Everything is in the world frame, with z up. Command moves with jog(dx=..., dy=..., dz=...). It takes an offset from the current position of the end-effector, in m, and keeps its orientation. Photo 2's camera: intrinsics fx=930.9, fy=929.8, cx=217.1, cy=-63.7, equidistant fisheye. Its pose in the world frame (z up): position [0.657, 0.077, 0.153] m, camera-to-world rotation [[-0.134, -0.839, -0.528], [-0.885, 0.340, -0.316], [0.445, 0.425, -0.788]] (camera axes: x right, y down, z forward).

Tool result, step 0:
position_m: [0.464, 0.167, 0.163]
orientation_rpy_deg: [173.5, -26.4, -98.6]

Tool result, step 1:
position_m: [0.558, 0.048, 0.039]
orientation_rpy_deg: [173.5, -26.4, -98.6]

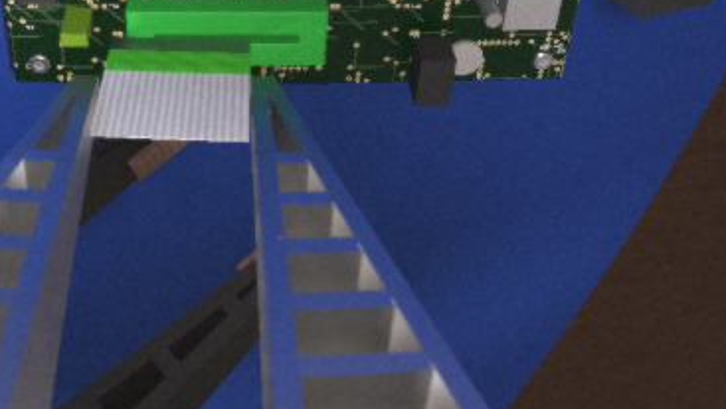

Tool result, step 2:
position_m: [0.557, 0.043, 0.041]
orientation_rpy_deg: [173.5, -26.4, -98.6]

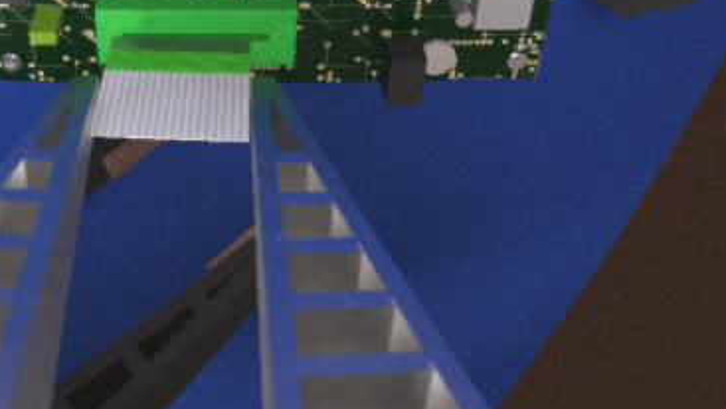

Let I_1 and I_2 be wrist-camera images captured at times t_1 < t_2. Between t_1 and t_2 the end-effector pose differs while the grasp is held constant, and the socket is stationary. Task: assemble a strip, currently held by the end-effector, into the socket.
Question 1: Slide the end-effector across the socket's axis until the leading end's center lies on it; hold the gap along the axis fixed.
jog(dx=-0.001, dy=-0.002, dz=0.001)

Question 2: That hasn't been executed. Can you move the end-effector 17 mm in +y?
jog(dx=0.000, dy=0.017, dz=0.000)
